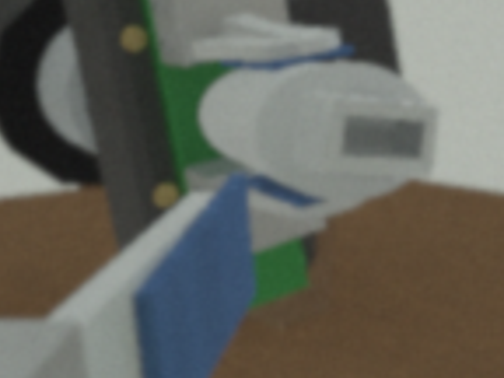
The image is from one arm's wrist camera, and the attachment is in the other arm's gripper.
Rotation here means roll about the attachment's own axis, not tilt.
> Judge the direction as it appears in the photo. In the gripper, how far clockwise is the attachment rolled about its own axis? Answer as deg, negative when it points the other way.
+18
